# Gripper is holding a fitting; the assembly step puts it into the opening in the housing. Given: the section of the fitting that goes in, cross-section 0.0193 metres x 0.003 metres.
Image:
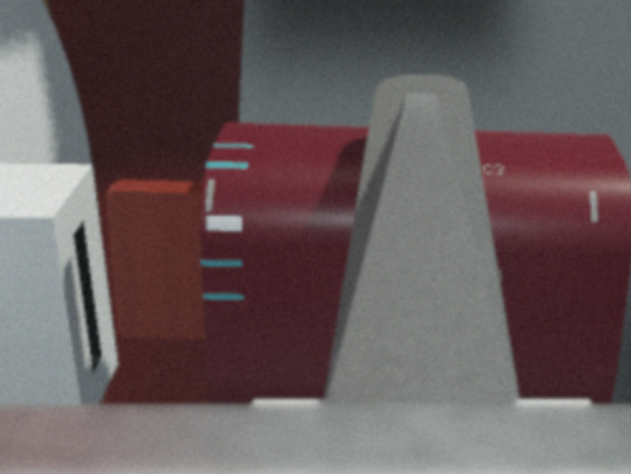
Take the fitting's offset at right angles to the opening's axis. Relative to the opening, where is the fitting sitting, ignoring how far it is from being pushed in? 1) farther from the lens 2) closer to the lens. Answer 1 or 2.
2
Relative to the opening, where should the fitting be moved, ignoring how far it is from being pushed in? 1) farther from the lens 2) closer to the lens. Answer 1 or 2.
1
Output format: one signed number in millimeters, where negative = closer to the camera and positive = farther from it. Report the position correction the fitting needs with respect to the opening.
7.4
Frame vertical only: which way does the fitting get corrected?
Toward the bottom
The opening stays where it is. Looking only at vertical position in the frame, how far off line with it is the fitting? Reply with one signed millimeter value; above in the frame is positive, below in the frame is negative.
+4.7 mm
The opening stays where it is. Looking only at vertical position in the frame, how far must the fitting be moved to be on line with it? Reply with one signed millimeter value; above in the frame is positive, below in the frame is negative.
-4.7 mm
